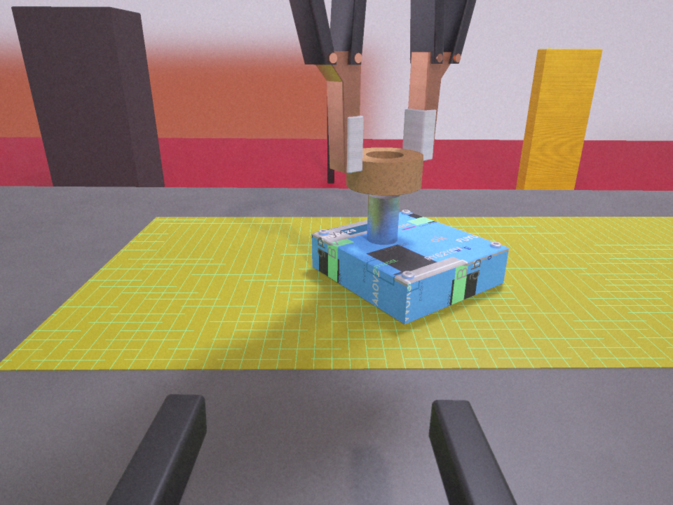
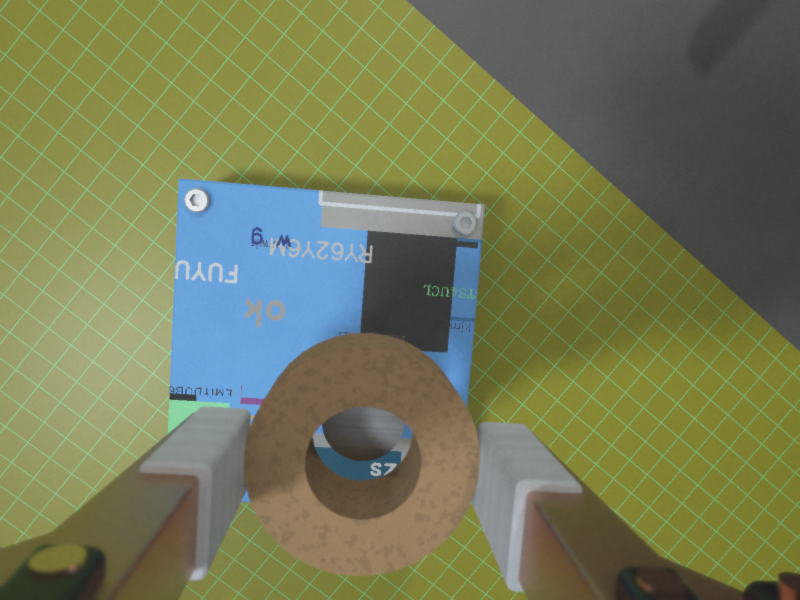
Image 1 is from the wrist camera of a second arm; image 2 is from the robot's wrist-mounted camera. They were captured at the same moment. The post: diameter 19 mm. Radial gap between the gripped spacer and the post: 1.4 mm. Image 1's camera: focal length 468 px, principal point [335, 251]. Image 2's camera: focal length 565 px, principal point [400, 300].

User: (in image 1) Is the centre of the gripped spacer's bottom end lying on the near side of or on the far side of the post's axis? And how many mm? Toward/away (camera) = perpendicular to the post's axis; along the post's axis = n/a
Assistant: 1 mm to the far side
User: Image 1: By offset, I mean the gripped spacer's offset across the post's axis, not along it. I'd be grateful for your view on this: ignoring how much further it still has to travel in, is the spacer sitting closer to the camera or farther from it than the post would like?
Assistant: farther
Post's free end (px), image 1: [384, 194]
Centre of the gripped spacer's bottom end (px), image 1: [383, 185]
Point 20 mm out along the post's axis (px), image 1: [385, 160]
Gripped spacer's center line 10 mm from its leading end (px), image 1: [384, 168]
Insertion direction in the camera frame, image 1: [0.00, 0.92, 0.39]
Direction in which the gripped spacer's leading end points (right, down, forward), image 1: [0.00, 0.92, 0.39]
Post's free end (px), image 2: [363, 421]
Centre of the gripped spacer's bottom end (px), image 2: [362, 432]
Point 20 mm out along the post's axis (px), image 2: [363, 452]
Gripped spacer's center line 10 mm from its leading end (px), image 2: [363, 448]
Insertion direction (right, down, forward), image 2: [-0.06, -0.09, 0.99]
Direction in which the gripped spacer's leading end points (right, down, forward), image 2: [-0.07, -0.09, 0.99]
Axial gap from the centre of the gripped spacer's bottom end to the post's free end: 5 mm
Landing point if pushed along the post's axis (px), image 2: [362, 424]
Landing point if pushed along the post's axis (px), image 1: [383, 193]
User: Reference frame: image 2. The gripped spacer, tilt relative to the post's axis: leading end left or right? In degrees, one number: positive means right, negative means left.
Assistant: 0
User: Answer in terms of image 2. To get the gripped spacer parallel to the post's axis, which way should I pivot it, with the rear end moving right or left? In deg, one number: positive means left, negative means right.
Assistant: 0
